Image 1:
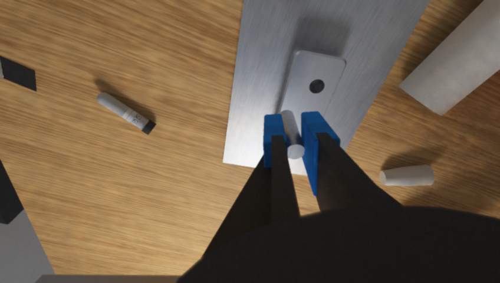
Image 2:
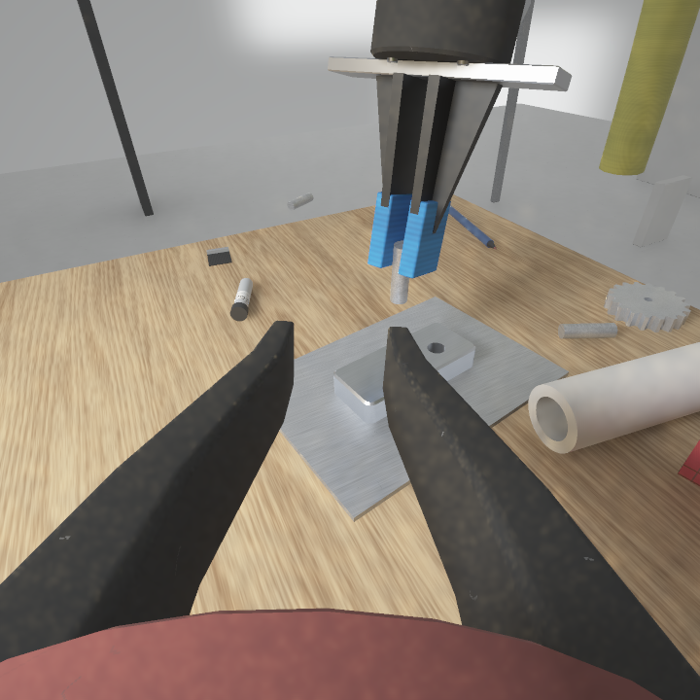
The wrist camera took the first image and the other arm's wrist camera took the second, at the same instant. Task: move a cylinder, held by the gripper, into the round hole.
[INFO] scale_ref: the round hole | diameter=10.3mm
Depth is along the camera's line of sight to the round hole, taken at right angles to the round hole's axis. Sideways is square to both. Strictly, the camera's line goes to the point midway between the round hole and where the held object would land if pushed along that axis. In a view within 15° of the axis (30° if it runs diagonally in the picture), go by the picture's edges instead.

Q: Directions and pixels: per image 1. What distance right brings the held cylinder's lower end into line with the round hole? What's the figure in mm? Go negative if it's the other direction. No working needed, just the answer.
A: +23.9
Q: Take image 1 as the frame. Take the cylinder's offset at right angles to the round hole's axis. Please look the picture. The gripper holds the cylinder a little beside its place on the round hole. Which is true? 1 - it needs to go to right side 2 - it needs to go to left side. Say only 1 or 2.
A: 1
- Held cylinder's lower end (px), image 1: (286, 116)
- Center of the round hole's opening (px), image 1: (316, 86)
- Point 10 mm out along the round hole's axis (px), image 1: (319, 92)
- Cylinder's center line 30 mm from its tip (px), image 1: (294, 148)
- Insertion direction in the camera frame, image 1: [0.05, -0.60, 0.80]
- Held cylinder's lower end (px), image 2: (398, 299)
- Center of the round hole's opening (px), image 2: (436, 348)
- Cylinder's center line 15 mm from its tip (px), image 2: (400, 276)
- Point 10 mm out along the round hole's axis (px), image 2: (437, 333)
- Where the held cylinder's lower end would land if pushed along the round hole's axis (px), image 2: (396, 339)
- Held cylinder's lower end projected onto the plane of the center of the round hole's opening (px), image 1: (282, 97)
